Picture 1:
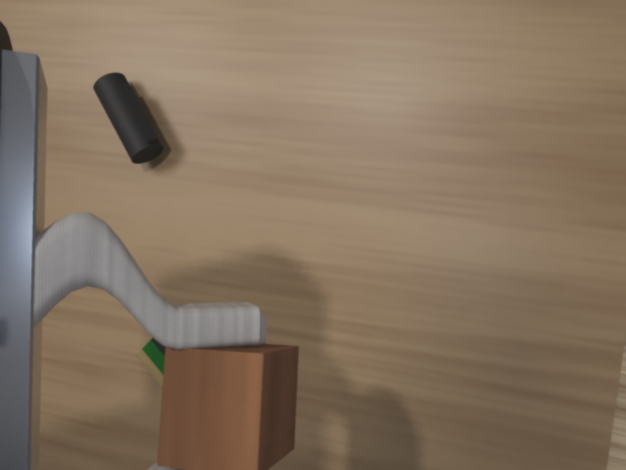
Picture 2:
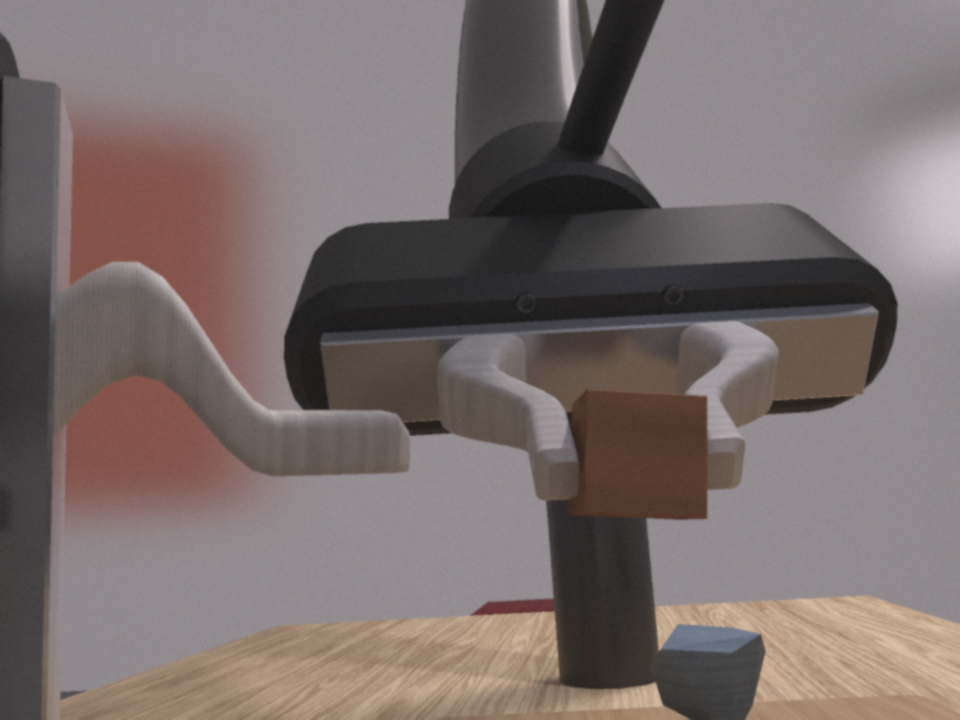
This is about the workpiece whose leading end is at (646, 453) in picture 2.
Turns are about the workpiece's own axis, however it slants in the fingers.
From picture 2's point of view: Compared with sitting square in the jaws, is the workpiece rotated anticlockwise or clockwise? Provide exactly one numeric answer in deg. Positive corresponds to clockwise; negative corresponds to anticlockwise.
6
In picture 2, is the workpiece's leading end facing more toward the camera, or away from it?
toward
